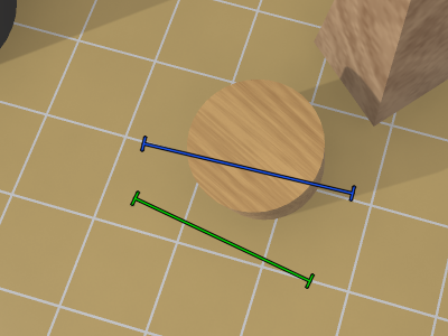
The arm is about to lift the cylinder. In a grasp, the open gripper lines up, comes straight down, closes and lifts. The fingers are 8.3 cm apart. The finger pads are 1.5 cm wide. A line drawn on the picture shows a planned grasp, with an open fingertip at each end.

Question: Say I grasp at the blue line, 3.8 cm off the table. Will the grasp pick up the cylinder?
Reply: No.
